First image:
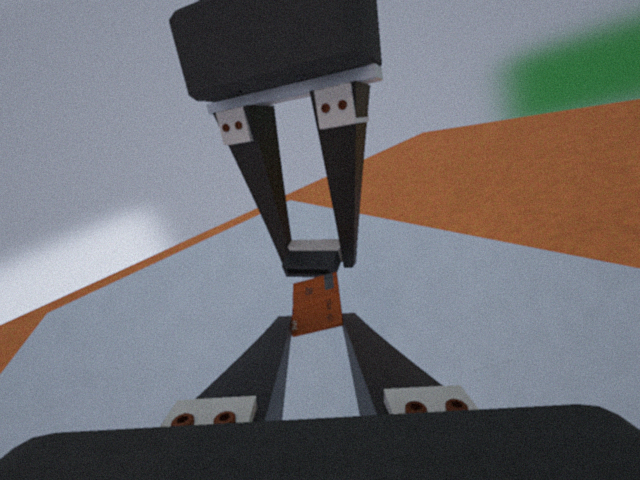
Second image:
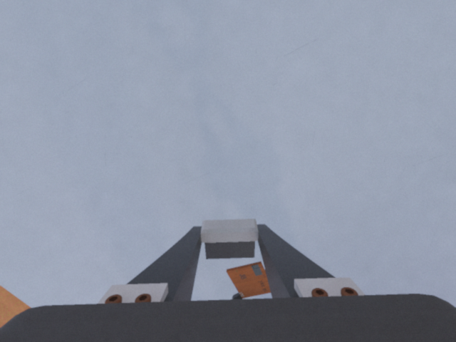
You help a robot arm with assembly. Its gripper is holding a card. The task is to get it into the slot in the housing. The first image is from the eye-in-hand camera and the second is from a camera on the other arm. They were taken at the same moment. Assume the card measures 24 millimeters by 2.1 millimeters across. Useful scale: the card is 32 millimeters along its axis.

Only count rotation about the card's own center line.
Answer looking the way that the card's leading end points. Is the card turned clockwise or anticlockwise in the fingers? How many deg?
Anticlockwise, 17°
